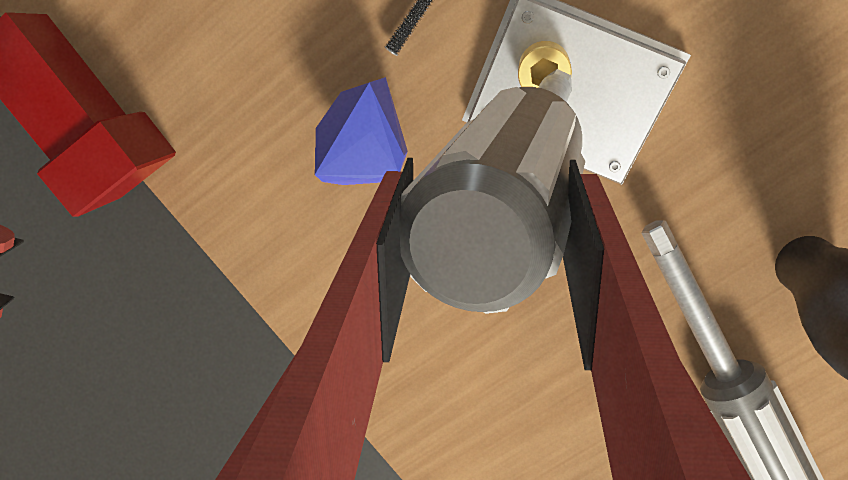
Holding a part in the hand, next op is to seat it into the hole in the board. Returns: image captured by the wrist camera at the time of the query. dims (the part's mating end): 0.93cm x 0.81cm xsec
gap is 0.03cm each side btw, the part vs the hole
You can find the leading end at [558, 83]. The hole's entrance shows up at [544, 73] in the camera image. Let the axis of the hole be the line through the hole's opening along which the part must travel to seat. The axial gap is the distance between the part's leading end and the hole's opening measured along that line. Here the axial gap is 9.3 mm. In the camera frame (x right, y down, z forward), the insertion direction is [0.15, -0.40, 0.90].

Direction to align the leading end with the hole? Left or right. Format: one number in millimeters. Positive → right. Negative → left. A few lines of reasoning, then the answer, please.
Leading end at [558, 83], hole at [544, 73]
Gap along the axis ≈ 9.3 mm
Pushed straight in, it lands at [557, 77]
Its miss has a component of 13.2 px right
Scale that way ≈ 3.14 px/mm
Offset = 13.2 / 3.14 = 4.2 mm
=> -4.2

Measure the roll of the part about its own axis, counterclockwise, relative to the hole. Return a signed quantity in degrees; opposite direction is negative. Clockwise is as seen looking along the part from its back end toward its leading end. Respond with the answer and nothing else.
-1

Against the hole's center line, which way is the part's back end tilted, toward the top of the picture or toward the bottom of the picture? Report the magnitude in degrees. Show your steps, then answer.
Leading end at [558, 83]
50 mm back along its center line: [537, 121]
If it were straight, that would be at [563, 124]
The difference has a component of 1.2 px toward the top of the picture
At about 3.99 px/mm, that's 1.2 / 3.99 = 0.3 mm
Its back end leans asin(0.3 / 50) = 0° that way
=> 0°

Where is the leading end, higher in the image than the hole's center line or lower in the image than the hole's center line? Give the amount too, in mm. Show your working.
Leading end at [558, 83], hole at [544, 73]
Gap along the axis ≈ 9.3 mm
Pushed straight in, it lands at [557, 77]
Its miss has a component of 3.9 px toward the bottom of the picture
Scale that way ≈ 3.13 px/mm
Offset = 3.9 / 3.13 = 1.2 mm
=> lower, 1.2 mm

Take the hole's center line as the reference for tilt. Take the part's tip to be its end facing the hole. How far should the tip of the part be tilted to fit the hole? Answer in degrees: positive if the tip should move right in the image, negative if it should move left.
-7°

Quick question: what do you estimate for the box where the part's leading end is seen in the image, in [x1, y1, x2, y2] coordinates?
[546, 71, 570, 95]

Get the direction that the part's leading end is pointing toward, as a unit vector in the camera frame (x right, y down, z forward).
[0.27, -0.39, 0.88]

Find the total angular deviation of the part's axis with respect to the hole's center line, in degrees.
7°
